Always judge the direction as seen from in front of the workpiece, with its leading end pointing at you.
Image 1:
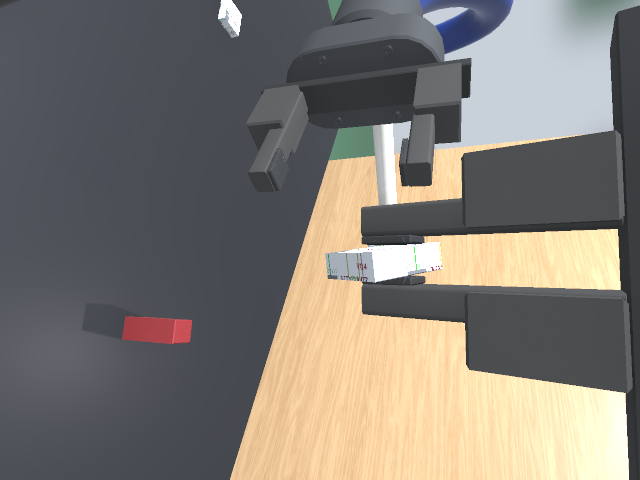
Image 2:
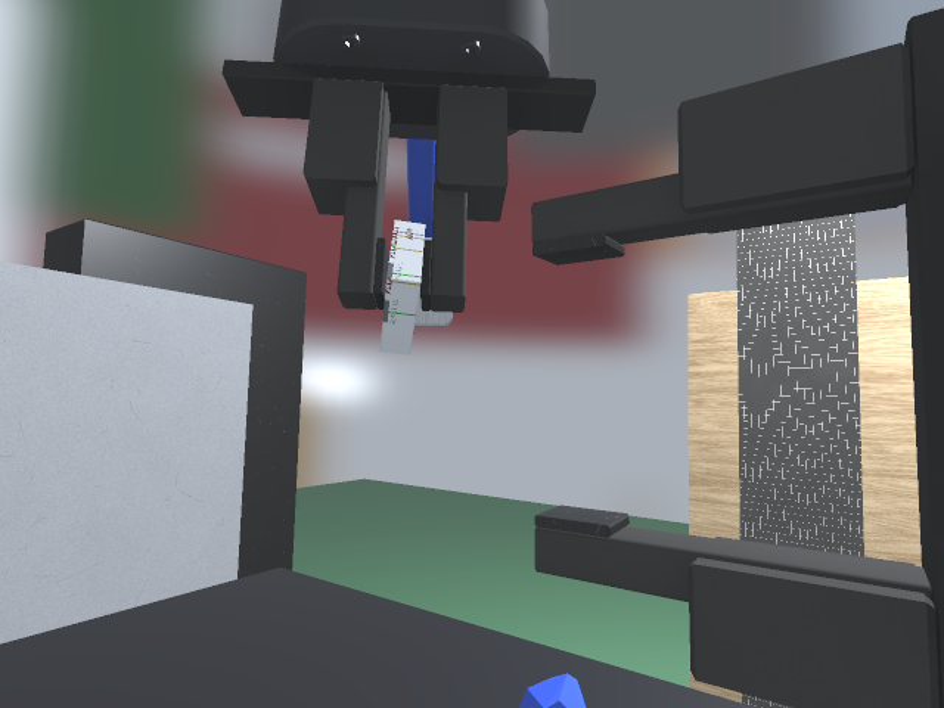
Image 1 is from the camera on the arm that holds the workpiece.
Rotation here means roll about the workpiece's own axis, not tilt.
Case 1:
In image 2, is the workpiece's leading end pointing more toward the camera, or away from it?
toward
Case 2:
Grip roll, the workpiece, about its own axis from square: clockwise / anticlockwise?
clockwise
